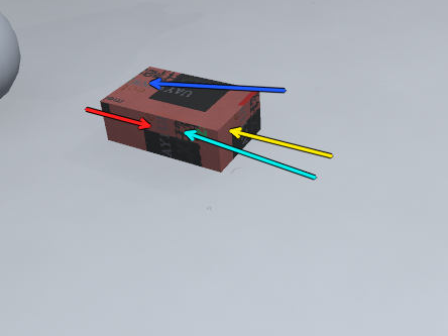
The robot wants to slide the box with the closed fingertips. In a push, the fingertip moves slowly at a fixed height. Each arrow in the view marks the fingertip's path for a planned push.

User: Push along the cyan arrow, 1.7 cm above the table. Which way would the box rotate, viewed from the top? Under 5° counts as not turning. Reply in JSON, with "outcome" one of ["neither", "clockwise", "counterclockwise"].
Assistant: {"outcome": "clockwise"}
